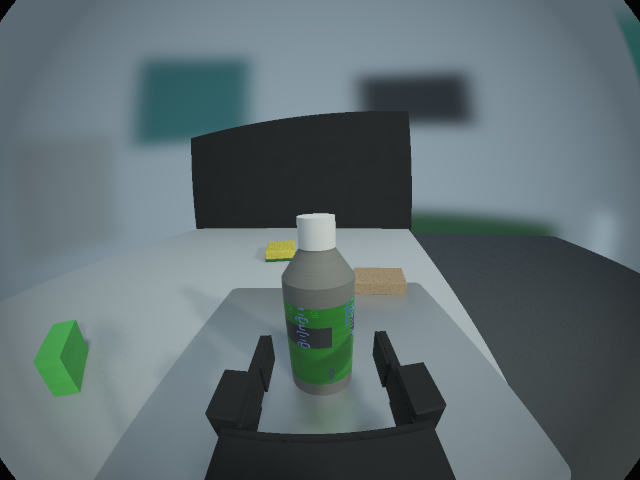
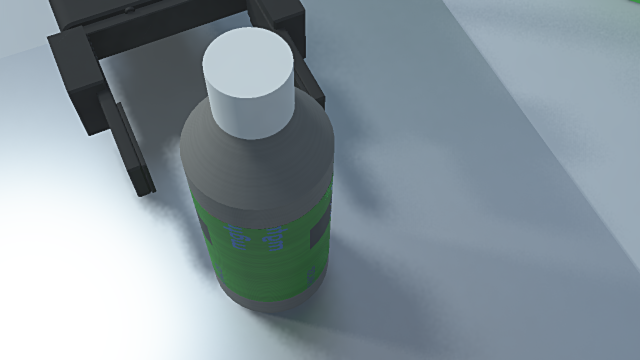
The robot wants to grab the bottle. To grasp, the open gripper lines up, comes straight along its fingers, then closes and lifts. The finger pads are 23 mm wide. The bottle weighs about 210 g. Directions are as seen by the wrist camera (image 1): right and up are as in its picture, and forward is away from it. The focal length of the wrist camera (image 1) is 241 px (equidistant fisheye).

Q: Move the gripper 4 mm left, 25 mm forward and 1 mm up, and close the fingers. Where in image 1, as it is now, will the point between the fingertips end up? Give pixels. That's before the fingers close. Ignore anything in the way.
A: [317, 332]

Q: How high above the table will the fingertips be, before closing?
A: 55 mm

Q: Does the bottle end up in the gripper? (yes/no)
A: yes

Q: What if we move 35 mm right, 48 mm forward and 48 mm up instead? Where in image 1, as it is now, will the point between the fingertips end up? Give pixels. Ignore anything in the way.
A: [361, 273]

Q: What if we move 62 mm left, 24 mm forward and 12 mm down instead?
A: [251, 344]

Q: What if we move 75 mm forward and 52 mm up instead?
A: [322, 265]

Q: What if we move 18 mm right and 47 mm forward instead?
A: [342, 324]

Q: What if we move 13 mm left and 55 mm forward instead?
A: [309, 322]

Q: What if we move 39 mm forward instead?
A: [322, 328]

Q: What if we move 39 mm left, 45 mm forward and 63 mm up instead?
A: [278, 257]
